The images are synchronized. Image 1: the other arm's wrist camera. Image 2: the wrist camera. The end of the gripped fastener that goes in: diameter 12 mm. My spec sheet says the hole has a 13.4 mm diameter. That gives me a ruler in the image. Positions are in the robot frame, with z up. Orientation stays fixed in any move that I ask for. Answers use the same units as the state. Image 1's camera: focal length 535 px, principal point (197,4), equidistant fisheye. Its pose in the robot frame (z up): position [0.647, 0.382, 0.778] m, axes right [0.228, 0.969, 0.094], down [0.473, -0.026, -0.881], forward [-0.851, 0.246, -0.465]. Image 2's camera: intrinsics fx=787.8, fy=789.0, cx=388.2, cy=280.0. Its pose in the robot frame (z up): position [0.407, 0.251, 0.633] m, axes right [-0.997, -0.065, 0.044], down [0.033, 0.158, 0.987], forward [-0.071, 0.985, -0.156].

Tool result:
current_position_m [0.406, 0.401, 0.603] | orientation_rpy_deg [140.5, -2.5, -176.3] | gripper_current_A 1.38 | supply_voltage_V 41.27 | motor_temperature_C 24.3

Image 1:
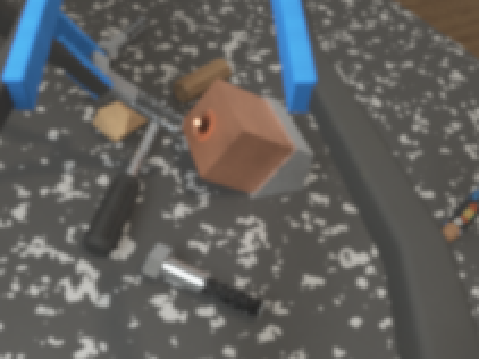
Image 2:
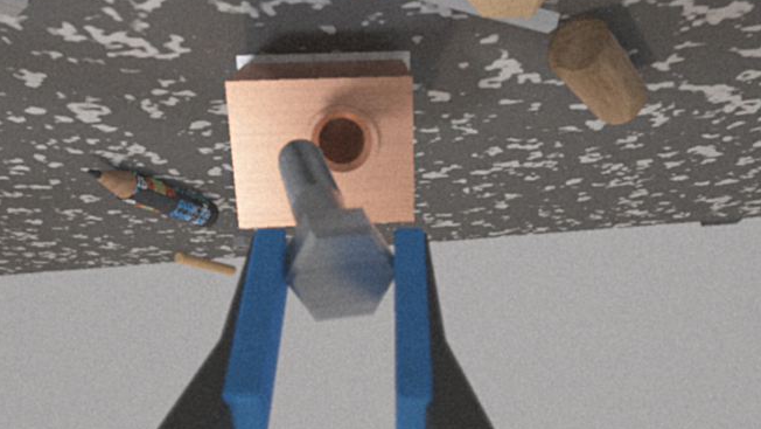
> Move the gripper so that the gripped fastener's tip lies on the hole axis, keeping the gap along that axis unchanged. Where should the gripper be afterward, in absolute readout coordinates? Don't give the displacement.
[0.396, 0.401, 0.603]
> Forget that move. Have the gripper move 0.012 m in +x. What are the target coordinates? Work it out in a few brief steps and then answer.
Now at [0.406, 0.401, 0.603]
Move by [0.012, 0.000, 0.000]
x: 0.406 + 0.012 = 0.418
y: 0.401 + 0.000 = 0.401
z: 0.603 + 0.000 = 0.603
Answer: [0.418, 0.401, 0.603]
